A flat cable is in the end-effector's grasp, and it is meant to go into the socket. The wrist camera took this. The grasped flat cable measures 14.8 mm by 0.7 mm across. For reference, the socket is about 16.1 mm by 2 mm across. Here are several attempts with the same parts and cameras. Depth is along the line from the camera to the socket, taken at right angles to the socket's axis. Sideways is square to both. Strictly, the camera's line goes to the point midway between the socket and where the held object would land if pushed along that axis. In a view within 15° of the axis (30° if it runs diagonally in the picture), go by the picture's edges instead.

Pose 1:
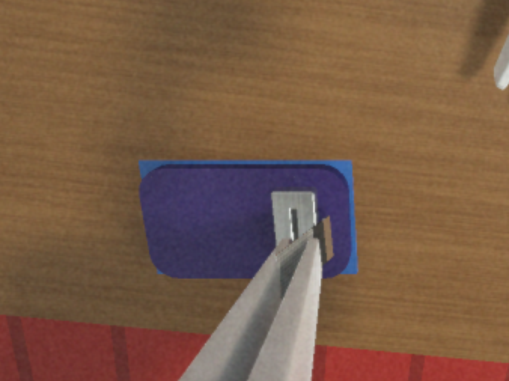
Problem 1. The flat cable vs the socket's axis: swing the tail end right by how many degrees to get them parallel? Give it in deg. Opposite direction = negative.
19
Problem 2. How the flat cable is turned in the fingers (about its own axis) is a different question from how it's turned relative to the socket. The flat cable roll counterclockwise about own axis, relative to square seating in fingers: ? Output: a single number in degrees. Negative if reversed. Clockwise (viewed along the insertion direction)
3
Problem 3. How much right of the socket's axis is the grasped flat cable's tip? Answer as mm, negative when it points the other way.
11.9
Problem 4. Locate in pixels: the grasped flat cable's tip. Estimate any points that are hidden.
[330, 235]
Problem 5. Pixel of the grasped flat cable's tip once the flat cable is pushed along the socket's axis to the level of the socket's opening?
[333, 227]

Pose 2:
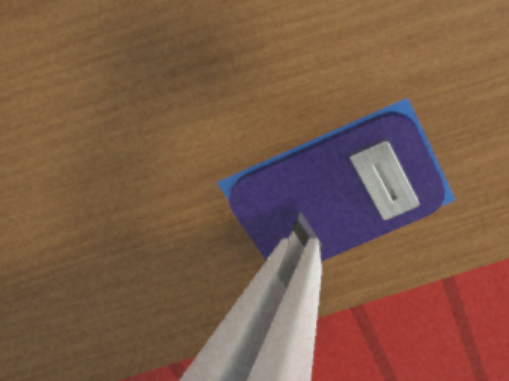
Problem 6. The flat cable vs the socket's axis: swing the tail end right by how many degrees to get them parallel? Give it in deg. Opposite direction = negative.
5
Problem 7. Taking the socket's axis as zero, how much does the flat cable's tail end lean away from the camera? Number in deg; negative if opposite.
5
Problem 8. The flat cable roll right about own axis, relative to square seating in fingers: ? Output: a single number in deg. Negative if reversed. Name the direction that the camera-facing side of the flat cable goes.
-23
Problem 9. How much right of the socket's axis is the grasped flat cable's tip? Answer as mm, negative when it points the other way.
-24.5
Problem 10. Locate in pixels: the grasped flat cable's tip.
[310, 228]
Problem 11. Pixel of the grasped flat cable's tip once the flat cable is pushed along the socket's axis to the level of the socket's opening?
[314, 211]

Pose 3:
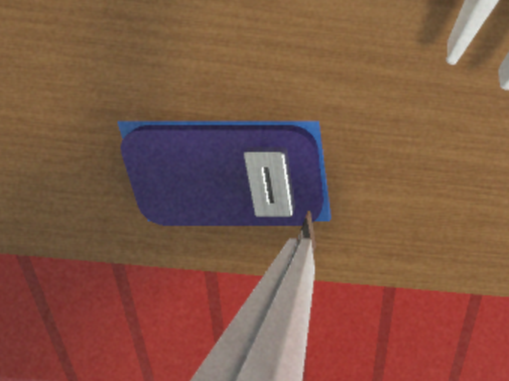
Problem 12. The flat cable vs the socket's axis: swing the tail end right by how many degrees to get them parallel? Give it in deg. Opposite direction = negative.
1
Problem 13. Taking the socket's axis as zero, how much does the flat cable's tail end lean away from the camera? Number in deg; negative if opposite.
1
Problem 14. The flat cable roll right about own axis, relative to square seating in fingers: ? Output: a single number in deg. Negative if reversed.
-2
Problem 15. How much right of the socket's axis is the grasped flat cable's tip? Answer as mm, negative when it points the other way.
20.0
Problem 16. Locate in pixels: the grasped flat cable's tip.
[312, 228]
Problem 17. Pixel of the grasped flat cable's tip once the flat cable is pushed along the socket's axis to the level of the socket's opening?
[325, 189]

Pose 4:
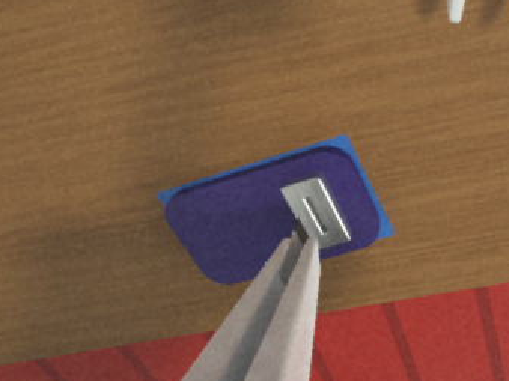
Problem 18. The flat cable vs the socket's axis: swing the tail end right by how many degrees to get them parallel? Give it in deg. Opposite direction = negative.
0
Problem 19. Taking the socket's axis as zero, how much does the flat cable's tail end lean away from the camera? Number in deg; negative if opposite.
-1
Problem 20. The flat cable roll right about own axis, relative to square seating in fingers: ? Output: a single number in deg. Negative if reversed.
-19
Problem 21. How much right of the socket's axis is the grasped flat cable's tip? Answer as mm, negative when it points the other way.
-0.4
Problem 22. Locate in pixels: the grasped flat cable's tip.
[310, 229]
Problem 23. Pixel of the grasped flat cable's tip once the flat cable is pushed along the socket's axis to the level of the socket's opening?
[315, 214]

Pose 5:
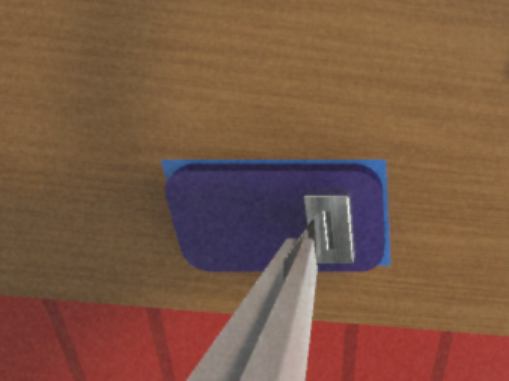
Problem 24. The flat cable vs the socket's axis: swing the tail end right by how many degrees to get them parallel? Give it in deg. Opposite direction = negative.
10
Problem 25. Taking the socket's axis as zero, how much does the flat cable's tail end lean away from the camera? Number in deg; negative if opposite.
-6
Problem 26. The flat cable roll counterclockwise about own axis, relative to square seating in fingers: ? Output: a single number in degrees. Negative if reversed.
-1
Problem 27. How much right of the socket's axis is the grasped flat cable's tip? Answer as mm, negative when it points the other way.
-3.2
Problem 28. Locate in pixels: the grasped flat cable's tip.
[318, 233]
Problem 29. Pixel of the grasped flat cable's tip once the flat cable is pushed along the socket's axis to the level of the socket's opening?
[319, 230]

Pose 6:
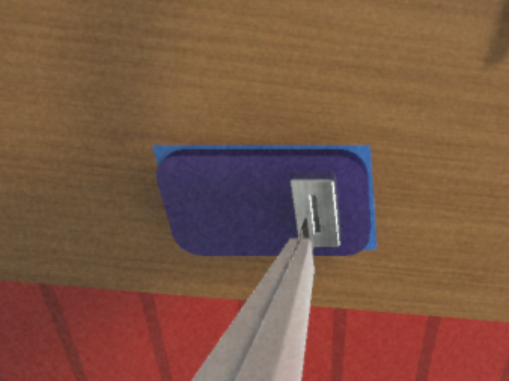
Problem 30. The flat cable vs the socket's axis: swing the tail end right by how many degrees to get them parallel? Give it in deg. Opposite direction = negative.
0
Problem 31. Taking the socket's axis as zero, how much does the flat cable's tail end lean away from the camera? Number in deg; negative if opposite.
0
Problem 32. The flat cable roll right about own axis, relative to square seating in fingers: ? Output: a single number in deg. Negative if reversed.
0
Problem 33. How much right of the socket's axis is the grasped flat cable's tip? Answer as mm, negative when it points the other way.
0.0
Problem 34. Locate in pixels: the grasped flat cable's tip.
[310, 228]
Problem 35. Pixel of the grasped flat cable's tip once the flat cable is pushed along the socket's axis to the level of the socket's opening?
[315, 215]

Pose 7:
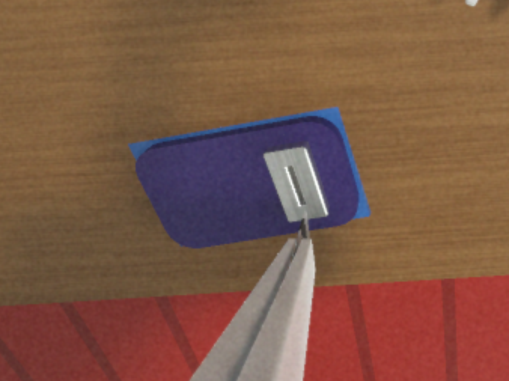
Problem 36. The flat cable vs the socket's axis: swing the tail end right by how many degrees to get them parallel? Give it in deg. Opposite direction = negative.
-2
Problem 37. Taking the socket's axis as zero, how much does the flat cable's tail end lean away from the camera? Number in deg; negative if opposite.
-1
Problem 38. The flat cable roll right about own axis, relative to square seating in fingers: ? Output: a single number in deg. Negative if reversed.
0
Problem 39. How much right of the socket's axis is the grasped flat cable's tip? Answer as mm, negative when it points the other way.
8.7
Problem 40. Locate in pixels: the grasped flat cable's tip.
[307, 229]
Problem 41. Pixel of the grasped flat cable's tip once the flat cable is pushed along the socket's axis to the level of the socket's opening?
[313, 212]

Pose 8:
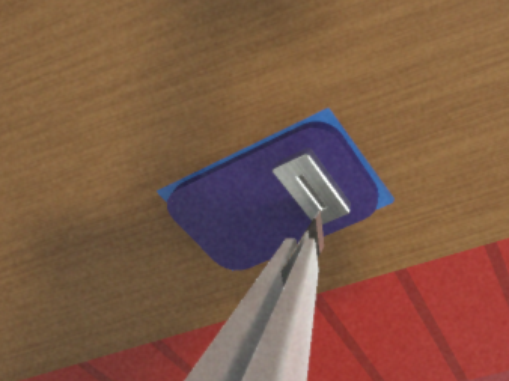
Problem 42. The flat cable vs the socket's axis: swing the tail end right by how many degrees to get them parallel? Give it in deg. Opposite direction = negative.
12
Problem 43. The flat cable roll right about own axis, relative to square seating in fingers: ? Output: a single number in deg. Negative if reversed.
0
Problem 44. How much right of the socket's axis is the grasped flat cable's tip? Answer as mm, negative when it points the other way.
6.4
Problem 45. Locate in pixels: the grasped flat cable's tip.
[321, 228]
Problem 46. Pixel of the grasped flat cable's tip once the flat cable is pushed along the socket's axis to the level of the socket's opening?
[327, 203]
